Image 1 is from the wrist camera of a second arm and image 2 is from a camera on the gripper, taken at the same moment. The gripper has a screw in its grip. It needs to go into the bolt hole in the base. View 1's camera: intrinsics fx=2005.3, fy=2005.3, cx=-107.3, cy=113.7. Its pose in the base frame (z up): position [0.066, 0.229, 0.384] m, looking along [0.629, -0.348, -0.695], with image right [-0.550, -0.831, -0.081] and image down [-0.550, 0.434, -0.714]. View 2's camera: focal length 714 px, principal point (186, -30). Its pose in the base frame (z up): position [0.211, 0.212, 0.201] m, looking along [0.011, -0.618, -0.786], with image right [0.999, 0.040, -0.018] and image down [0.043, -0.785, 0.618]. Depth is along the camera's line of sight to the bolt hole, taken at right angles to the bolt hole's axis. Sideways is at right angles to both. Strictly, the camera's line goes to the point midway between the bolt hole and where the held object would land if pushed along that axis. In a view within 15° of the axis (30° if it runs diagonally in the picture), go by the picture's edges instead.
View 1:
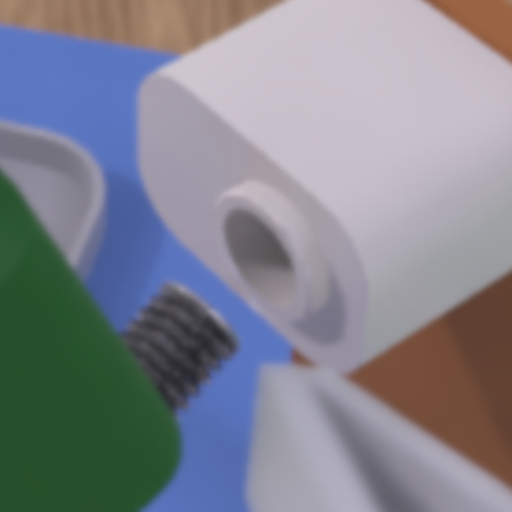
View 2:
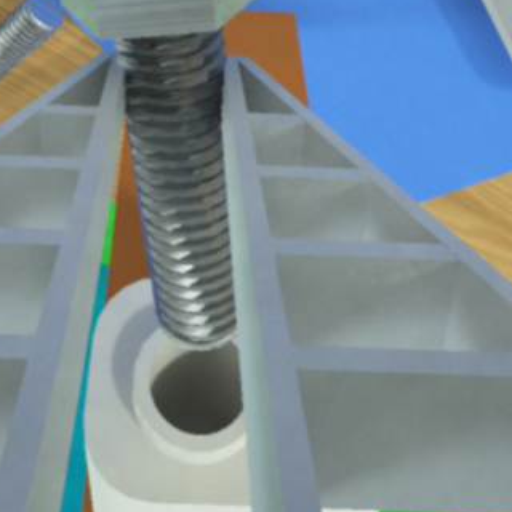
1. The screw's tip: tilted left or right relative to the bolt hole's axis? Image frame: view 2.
right
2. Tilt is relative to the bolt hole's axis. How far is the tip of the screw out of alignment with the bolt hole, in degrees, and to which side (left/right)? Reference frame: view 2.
10 degrees, right
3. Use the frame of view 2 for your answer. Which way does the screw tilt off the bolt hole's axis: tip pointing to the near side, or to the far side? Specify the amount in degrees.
16° to the near side
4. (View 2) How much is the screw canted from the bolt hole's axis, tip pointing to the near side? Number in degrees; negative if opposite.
+16
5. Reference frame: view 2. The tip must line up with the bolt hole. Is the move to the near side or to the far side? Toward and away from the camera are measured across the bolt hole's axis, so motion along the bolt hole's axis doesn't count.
near side
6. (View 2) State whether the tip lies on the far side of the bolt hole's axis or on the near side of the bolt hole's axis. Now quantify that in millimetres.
6 mm to the far side
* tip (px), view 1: (203, 314)
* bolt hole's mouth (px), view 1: (259, 257)
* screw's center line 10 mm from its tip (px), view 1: (161, 361)
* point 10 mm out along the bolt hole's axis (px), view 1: (209, 287)
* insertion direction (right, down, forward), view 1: [0.83, -0.43, 0.35]
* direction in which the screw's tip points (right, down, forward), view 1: [0.68, -0.70, 0.22]
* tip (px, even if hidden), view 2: (203, 312)
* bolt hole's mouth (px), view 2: (199, 378)
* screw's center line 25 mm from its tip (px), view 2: (188, 189)
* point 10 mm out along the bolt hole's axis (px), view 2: (202, 351)
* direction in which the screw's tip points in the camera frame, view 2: [0.10, 0.93, 0.35]
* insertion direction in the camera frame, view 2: [-0.04, 0.78, 0.62]
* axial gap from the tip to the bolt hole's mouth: 11 mm
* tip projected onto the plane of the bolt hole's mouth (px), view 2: (200, 342)
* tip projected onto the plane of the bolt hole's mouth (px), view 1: (257, 282)
